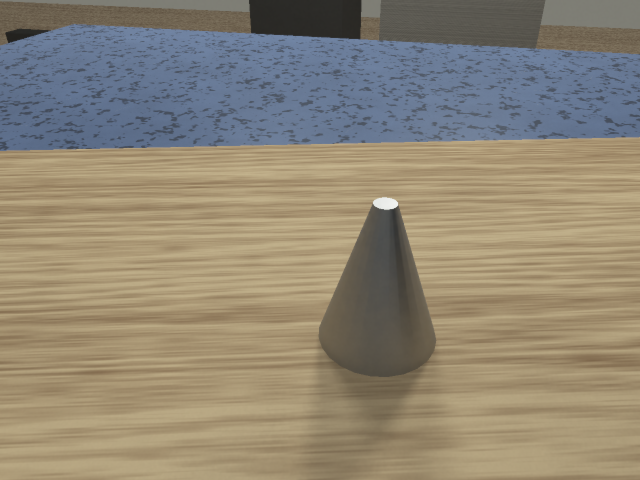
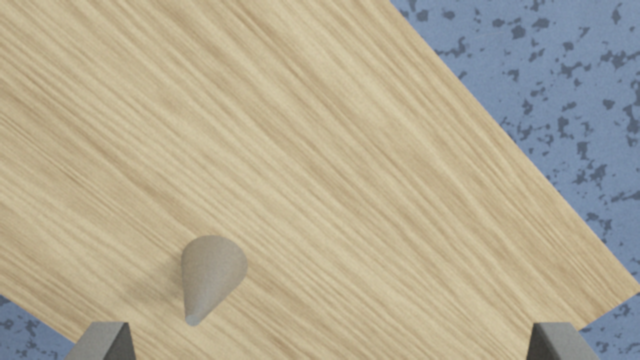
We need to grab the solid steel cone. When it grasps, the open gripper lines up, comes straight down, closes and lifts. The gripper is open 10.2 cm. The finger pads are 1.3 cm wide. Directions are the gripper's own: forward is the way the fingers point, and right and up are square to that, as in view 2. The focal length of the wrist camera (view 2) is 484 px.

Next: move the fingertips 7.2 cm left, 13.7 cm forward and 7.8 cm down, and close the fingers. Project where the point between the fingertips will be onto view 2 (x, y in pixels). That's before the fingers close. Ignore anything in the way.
[206, 281]

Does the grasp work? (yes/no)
yes

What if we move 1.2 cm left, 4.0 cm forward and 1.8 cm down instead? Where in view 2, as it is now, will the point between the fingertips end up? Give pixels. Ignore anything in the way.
[295, 302]

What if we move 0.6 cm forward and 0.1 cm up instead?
[329, 323]

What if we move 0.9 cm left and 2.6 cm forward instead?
[300, 281]
